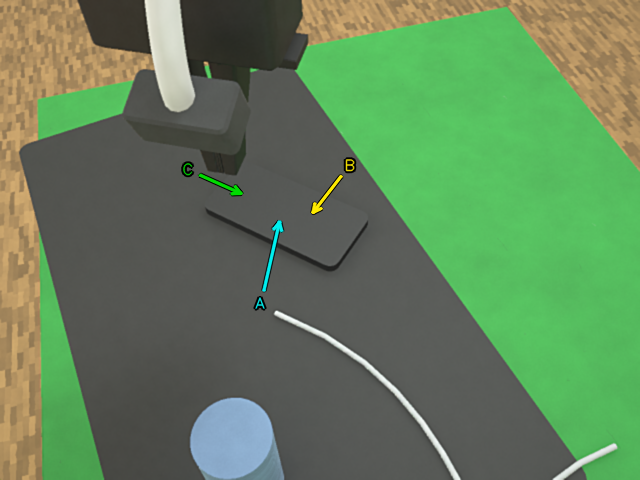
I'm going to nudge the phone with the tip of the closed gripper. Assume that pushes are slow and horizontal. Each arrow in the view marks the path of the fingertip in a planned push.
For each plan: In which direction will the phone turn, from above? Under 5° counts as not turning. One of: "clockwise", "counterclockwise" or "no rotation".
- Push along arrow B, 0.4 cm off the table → clockwise
